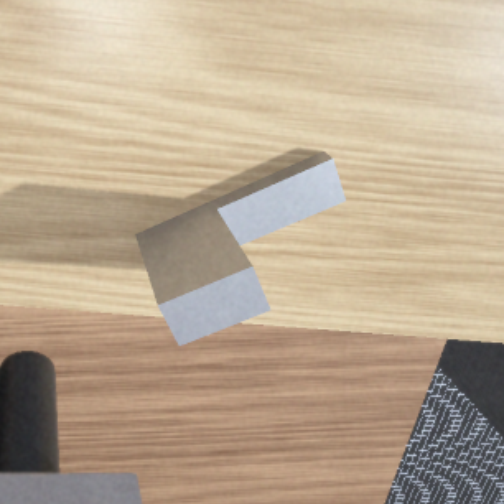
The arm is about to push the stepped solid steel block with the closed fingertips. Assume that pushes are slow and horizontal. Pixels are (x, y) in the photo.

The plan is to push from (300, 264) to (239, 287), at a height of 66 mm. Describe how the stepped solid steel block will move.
It slides along with almost no turn.
